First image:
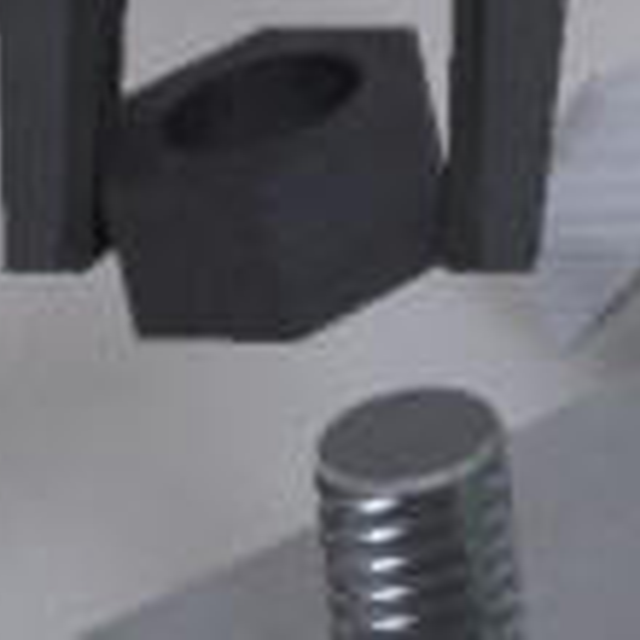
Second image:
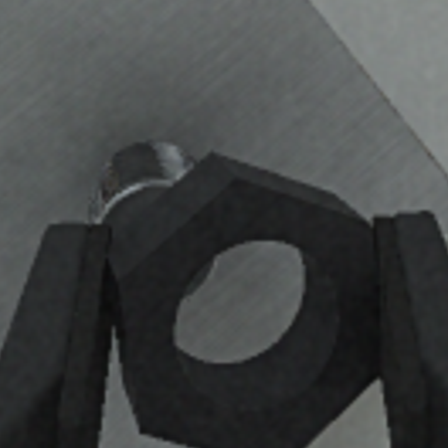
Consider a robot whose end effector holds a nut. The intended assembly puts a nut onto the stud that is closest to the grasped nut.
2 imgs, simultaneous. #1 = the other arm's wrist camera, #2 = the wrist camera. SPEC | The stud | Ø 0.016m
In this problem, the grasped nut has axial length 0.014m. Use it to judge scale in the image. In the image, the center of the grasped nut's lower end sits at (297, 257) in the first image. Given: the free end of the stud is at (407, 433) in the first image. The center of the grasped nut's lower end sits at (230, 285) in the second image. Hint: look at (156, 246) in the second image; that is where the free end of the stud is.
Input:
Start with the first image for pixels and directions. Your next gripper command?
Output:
Swing the nut's tail end 6 degrees right, pivoting on its leading end. Move the nut 7 mm right and 1 mm closer to the camera. Then slide it straight on.
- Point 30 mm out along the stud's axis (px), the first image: (369, 84)
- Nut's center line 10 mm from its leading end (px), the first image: (271, 142)
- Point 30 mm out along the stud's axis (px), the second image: (168, 333)
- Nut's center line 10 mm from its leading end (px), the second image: (250, 314)
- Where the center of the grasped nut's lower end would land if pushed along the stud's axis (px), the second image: (218, 244)
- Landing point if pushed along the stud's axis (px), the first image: (318, 440)
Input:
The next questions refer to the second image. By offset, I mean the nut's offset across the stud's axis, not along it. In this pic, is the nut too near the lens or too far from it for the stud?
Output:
Too far
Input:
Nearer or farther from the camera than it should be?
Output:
farther
